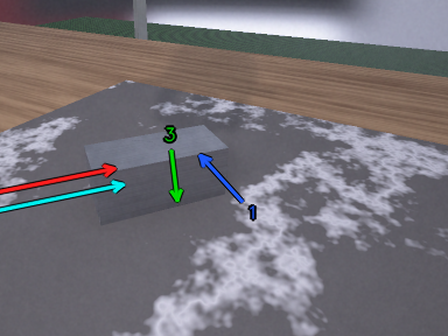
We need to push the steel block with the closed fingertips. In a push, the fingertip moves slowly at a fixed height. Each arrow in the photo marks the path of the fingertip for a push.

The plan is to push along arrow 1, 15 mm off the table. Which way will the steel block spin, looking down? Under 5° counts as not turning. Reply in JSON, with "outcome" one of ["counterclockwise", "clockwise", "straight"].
{"outcome": "counterclockwise"}
